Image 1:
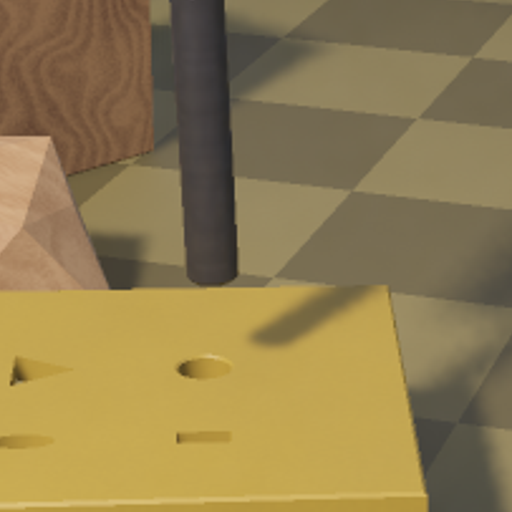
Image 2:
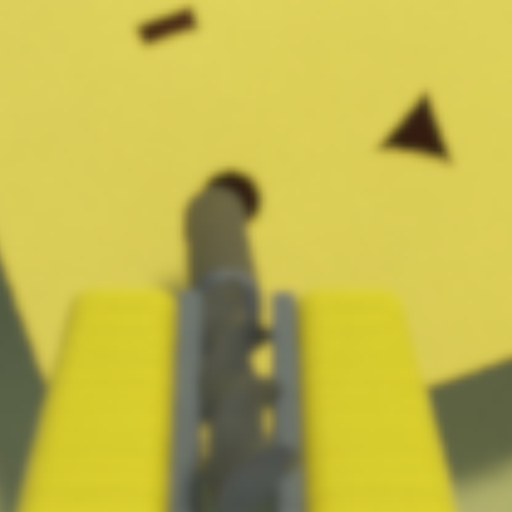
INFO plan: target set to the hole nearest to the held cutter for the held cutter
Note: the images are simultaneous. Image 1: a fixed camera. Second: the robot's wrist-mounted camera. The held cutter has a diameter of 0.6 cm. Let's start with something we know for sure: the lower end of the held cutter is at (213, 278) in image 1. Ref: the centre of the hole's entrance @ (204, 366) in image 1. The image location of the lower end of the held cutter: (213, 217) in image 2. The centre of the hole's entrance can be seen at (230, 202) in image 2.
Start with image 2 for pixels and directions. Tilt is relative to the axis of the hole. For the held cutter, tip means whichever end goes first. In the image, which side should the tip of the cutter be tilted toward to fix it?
Right
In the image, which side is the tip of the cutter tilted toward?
Left
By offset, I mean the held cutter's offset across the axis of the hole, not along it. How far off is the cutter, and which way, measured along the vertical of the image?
1.0 mm toward the top
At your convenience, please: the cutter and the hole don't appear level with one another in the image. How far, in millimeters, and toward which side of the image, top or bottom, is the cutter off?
Toward the top, 1.0 mm
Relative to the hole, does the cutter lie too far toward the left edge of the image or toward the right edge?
It lies too far toward the left edge.
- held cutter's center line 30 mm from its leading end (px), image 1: (198, 28)
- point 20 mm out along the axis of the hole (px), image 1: (201, 208)
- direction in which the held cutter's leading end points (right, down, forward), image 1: [0.01, 0.94, 0.35]
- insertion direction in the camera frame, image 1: [-0.03, 0.93, 0.36]
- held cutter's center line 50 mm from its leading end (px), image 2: (235, 360)
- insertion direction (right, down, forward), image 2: [0.00, -0.03, 1.00]
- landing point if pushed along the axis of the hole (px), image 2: (214, 193)
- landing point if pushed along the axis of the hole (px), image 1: (214, 371)
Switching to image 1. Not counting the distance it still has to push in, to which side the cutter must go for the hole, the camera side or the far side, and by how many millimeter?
To the far side, 1.4 mm.
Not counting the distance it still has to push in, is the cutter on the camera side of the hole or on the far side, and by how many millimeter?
On the camera side, 1.4 mm.
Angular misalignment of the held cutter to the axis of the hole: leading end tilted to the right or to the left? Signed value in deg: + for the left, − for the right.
-2
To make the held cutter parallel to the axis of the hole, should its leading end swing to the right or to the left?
left
